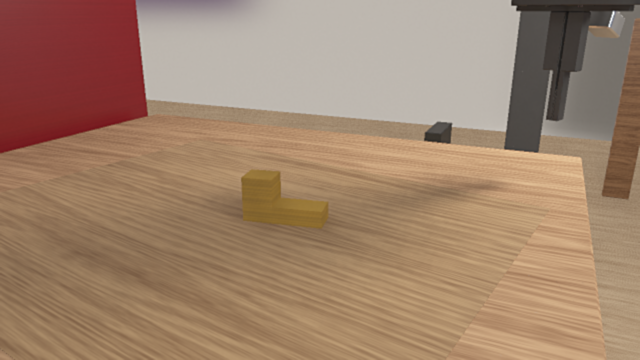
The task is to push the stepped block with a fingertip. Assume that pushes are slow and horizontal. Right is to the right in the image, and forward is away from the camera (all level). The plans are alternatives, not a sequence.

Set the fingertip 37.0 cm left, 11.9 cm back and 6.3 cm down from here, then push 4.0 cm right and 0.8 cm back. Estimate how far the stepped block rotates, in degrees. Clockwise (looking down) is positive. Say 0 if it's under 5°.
0

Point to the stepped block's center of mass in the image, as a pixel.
[276, 202]

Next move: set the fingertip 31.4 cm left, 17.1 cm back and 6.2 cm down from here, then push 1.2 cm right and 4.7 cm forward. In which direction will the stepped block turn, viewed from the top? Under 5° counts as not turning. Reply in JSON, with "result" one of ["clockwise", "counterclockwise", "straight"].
{"result": "counterclockwise"}

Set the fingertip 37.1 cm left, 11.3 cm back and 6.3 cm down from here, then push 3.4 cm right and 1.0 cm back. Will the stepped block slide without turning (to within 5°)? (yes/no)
yes

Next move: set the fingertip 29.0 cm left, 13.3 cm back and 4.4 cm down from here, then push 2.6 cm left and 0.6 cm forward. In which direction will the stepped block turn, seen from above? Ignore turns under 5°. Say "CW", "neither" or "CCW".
neither

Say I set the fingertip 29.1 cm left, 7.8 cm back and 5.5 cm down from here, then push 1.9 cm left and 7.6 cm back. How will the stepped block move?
It slides, and turns clockwise by about 60° (seen from above).

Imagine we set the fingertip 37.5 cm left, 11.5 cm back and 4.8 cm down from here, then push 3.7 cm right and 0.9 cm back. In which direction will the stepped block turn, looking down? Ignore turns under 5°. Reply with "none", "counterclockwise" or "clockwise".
none

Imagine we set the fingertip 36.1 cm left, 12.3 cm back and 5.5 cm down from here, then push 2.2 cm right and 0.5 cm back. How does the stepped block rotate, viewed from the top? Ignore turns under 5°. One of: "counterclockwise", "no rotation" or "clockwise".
no rotation

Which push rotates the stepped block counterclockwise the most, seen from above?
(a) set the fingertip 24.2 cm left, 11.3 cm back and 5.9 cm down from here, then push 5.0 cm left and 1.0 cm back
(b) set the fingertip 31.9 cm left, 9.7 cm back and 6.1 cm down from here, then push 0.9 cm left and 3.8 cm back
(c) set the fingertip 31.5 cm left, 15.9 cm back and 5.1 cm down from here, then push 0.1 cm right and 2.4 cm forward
(b)

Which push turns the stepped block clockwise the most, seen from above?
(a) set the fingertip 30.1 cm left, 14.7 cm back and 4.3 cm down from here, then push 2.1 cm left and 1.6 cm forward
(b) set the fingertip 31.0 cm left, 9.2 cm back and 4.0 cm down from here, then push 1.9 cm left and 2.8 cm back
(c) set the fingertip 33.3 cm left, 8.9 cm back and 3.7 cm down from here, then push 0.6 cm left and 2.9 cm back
(a)
